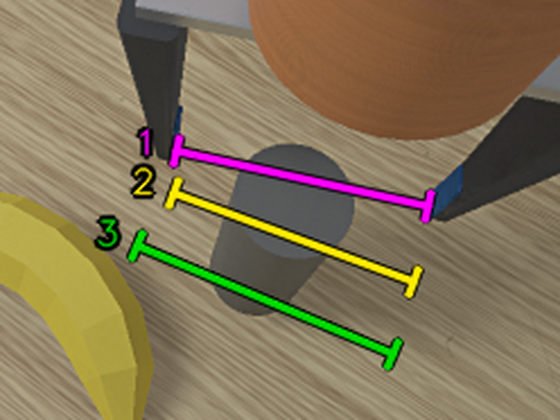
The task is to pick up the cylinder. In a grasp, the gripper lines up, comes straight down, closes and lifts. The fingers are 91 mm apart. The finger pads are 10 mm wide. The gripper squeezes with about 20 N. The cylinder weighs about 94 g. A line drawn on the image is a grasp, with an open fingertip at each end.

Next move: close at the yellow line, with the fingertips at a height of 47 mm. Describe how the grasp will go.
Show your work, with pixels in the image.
Open fingertips: (173, 193) and (413, 281)
Way in: clear.
The fingers overlap it by 47 mm from their tips.
Width at the pads: 37 mm
Once gripped, the pads press on it head-on.
Weight: about 94 g
Center of mass: (271, 239), 4 mm horizontally from the middle of where it's gripped
The pads can hold that.
Answer: It's held firmly, and lifts cleanly.
